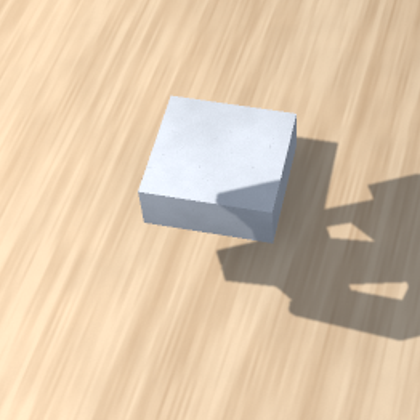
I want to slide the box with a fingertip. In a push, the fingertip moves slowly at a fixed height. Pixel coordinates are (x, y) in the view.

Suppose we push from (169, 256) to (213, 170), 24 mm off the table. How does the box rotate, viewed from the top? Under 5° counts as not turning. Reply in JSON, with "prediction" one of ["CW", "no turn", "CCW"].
{"prediction": "no turn"}
